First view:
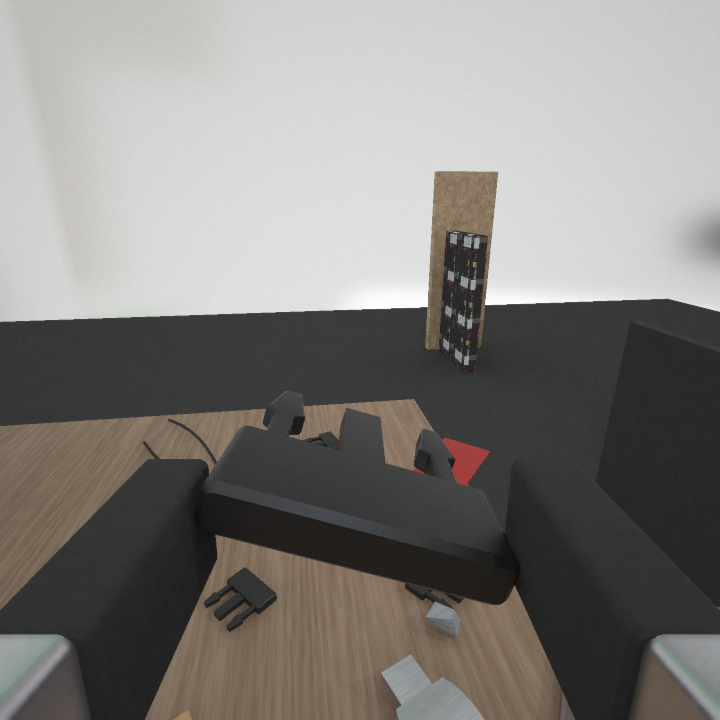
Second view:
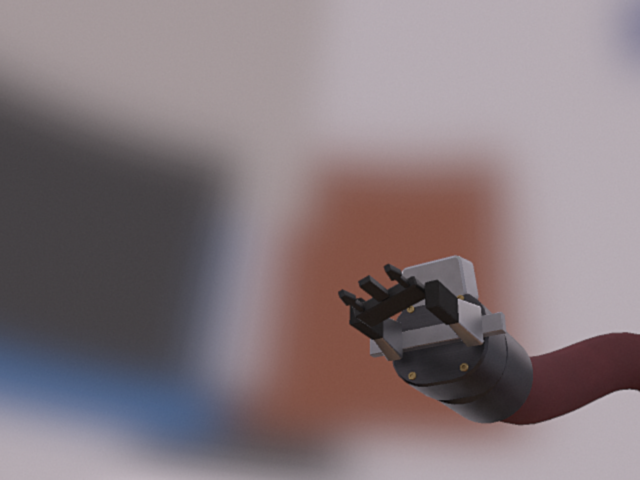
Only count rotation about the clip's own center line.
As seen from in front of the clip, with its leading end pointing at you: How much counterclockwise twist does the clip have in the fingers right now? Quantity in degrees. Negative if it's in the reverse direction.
16.9
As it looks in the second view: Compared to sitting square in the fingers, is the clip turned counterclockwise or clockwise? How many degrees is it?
16.9° counterclockwise
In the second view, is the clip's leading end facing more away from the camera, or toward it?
toward
